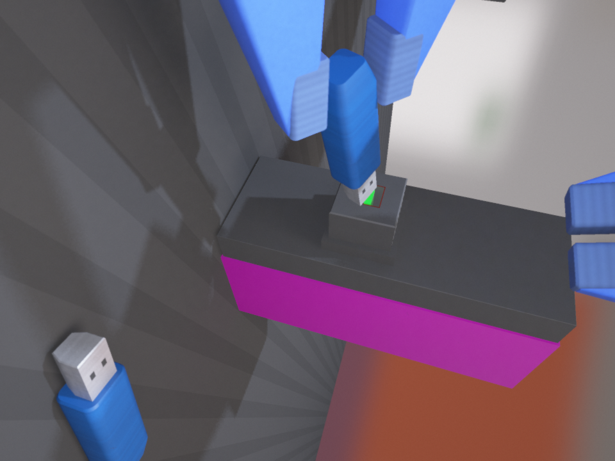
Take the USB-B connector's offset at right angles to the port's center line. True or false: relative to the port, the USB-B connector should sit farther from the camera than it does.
True
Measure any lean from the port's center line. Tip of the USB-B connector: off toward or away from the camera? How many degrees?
Away, 12°
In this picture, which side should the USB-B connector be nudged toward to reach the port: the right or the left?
It should be nudged toward the right.
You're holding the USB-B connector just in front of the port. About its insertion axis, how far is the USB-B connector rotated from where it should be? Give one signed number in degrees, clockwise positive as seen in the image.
+25°
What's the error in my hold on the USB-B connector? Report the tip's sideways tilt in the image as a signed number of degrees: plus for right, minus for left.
7°
